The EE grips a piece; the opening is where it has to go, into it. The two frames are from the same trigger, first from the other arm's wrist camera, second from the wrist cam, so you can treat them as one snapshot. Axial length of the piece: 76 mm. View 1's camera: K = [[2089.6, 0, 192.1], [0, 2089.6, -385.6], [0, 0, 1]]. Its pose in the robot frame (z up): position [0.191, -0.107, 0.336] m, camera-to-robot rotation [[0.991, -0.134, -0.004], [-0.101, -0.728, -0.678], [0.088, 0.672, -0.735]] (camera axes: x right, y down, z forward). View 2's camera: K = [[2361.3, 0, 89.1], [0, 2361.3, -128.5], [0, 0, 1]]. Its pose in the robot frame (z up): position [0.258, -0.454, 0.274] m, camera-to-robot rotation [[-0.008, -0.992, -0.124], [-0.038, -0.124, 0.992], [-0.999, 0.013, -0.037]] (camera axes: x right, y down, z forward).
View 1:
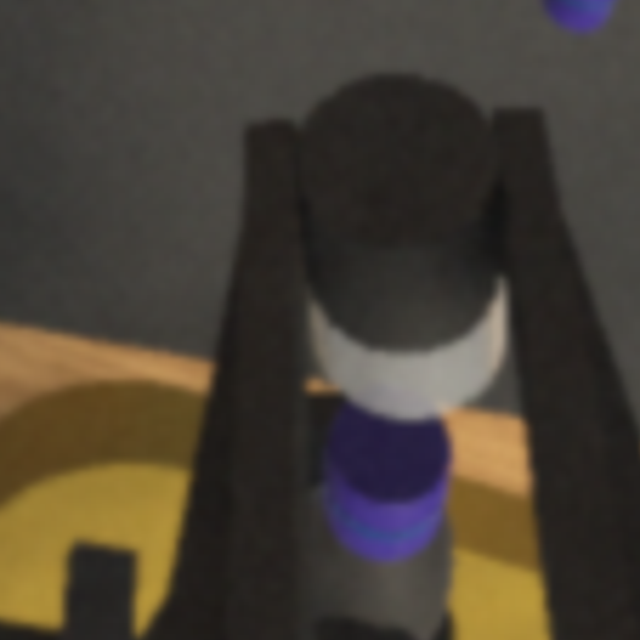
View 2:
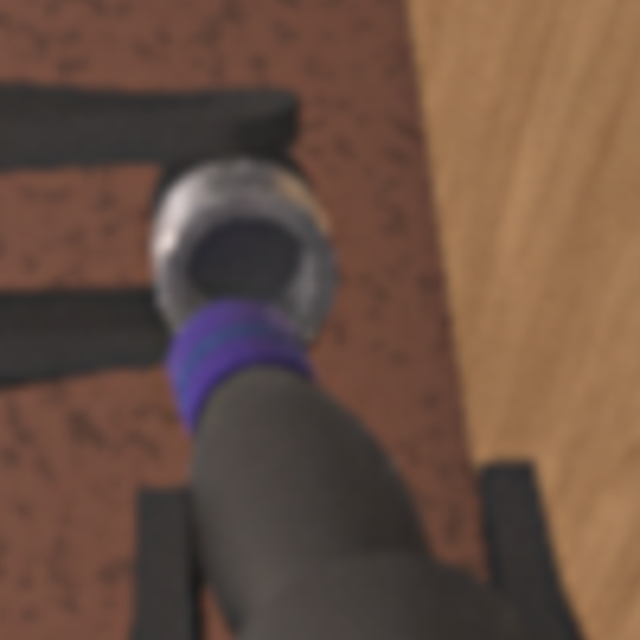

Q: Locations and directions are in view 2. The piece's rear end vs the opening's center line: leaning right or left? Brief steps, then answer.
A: Leading end at (235, 360)
30 mm back along its center line: (313, 546)
If it were straight, that would be at (263, 512)
The difference has a component of 42.0 px right
At about 15.32 px/mm, that's 42.0 / 15.32 = 2.7 mm
Its rear end leans asin(2.7 / 30) = 5° that way, so its leading end points left
Answer: right
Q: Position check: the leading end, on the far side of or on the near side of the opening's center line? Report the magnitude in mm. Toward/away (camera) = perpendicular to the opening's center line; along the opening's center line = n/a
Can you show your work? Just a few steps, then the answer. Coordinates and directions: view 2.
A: View 2: leading end at (235, 360), opening at (248, 278)
View 1: leading end at (390, 444), opening at (408, 331)
Let g be the gap along the axis, d the offset away from view 2's camera, and s the offset to the right in view 2
s ≈ -2.3 mm
In view 2 it looks 5.9 mm out along the axis: 0.3 g + 0.95 d + 0.02 s = 5.9
In view 1 it looks 8.8 mm out along the axis: 0.5 g - 0.08 d - 0.86 s = 8.8
Solving: g = 13.9 mm, d = 1.9 mm
Answer: far side, 1.9 mm
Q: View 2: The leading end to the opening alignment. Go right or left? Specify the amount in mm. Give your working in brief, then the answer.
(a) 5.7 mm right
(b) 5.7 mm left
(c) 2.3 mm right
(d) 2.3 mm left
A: Leading end at (235, 360), opening at (248, 278)
Gap along the axis ≈ 13.9 mm
Pushed straight in, it lands at (225, 305)
Its miss has a component of 27.9 px left
Scale that way ≈ 11.97 px/mm
Offset = 27.9 / 11.97 = 2.3 mm
Answer: c
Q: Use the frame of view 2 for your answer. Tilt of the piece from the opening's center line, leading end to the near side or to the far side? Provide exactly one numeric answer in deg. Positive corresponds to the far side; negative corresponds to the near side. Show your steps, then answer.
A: If it were straight, the piece would be seen about 19° from end-on
It's seen about 25° from end-on
Its rear end leans 25 - 19 = 6° to the far side, so its leading end points to the near side
Answer: -6
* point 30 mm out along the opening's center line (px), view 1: (421, 510)
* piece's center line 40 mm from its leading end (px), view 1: (367, 608)
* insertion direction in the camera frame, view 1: [-0.10, -0.75, -0.65]
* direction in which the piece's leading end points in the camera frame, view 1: [-0.01, -0.69, -0.73]
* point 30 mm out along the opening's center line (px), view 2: (276, 403)
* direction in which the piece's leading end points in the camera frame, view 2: [-0.11, -0.21, 0.97]
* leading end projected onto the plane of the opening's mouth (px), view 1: (383, 357)
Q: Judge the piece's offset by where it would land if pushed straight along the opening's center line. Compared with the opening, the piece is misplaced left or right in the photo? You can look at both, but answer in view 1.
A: Left
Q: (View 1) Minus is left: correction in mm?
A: 2.2 mm
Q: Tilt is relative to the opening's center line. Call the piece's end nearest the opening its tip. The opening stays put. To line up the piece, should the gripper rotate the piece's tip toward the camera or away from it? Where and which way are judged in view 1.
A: Rotate the tip 6° away from the camera.
